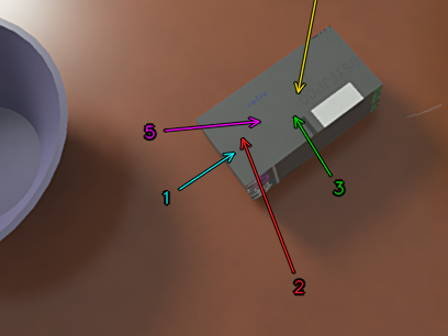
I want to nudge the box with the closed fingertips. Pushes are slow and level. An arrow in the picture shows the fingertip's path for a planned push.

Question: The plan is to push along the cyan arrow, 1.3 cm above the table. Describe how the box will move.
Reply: It slides along with almost no turn.
